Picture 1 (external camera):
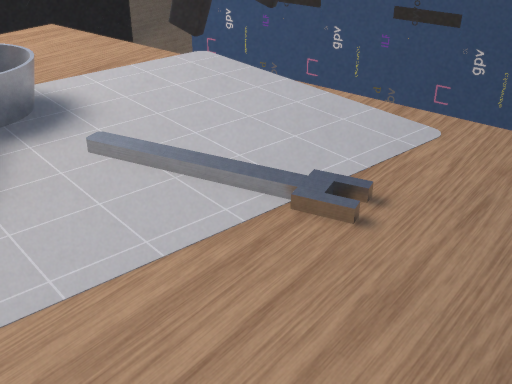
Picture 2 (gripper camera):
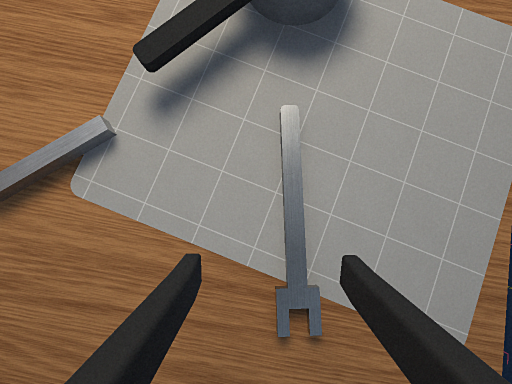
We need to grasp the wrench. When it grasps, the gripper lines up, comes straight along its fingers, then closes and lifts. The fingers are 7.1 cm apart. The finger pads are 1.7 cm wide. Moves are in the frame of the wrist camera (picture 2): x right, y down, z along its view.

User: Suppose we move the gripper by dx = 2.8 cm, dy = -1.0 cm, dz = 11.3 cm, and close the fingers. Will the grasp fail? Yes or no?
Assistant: No

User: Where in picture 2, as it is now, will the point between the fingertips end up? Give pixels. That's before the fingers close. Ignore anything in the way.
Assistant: [294, 223]

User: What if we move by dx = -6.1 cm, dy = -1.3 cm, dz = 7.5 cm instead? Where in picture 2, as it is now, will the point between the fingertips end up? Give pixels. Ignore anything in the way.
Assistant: [188, 225]

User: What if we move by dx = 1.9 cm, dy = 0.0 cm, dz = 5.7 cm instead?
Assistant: [292, 246]
